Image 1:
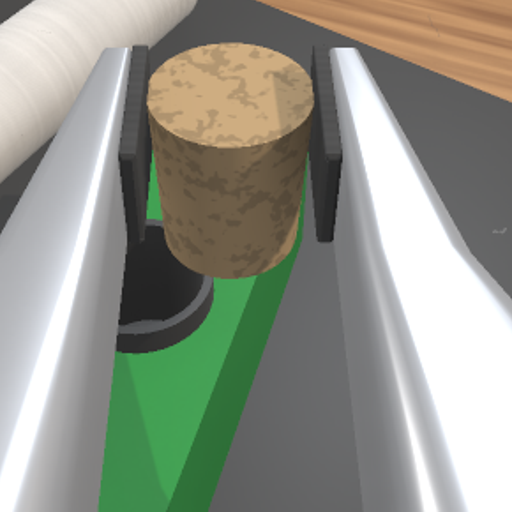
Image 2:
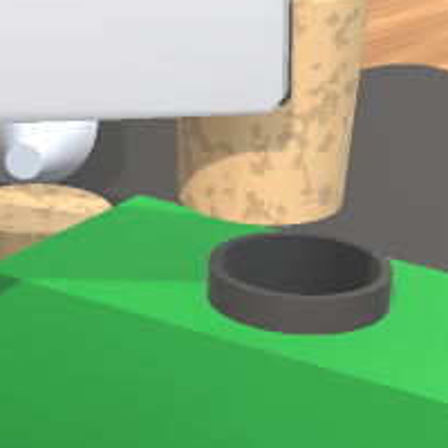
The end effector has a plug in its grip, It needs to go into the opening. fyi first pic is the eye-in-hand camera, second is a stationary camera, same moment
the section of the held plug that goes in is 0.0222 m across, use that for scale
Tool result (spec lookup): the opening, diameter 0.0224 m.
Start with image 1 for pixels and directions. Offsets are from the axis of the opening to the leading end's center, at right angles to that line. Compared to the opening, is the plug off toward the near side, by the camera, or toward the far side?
Toward the near side, 4 mm.

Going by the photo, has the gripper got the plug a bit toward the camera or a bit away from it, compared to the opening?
A bit toward the camera, 4 mm.

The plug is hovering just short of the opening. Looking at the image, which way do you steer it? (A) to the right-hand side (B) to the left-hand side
B

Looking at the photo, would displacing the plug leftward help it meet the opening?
Yes
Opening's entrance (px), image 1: (139, 272)
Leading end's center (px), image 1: (230, 227)
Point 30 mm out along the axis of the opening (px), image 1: (126, 139)
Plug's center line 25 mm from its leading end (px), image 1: (230, 104)
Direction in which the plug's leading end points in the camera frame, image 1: [0.00, 0.79, 0.62]
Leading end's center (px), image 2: (259, 196)
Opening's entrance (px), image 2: (300, 263)
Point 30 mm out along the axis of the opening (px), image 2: (316, 48)
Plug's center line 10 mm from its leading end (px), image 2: (264, 119)
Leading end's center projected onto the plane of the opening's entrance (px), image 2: (253, 302)
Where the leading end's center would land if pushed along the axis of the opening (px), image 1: (230, 287)
